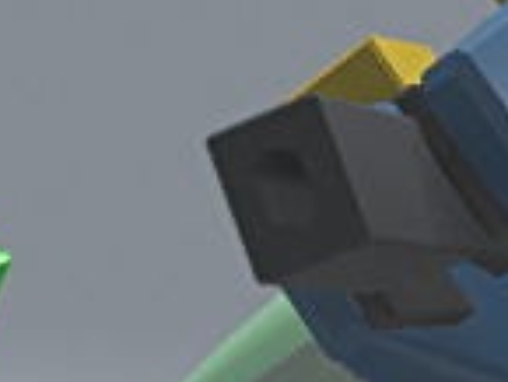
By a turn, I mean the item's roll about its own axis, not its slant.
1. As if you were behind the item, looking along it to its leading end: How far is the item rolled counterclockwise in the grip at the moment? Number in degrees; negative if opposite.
+14
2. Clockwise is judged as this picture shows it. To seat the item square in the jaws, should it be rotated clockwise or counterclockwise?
counterclockwise
